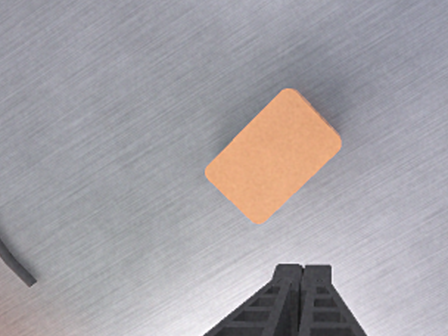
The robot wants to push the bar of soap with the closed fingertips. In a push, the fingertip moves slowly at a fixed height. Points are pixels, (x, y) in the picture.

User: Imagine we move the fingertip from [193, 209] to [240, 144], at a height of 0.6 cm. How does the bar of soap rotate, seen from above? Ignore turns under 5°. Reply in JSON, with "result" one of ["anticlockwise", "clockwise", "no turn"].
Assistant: {"result": "clockwise"}
